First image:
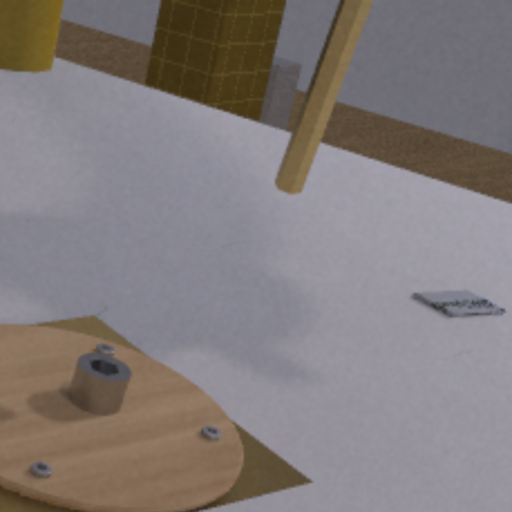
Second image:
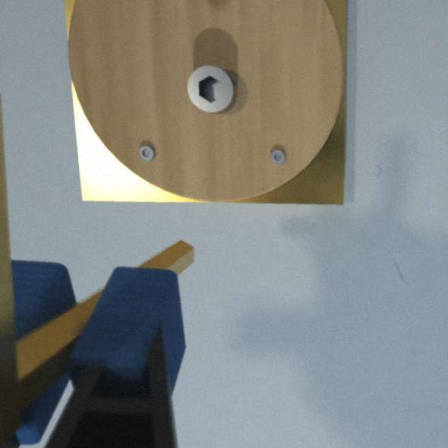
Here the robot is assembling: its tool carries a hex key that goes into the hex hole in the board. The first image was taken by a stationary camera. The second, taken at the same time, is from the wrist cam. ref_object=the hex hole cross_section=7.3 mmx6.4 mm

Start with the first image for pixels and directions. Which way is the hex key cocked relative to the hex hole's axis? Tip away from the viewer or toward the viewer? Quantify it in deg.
0°
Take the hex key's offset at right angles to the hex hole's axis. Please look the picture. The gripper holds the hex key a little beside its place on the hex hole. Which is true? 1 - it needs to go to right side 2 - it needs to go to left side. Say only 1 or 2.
2
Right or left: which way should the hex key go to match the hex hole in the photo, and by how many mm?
Left, 26.2 mm
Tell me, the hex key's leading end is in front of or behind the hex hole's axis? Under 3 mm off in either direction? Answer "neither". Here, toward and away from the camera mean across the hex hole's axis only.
Behind
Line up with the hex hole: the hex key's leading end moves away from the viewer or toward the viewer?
Toward
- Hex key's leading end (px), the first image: (287, 189)
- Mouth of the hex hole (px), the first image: (104, 367)
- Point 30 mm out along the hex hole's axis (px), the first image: (141, 244)
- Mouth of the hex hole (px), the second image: (210, 89)
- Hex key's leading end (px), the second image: (181, 253)
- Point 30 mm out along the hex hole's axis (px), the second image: (187, 76)
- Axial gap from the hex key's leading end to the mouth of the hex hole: 40.7 mm
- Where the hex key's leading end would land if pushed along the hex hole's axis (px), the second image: (212, 229)
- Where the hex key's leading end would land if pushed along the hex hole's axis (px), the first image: (230, 348)
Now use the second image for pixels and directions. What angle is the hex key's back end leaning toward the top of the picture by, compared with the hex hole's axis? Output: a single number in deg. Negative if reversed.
0
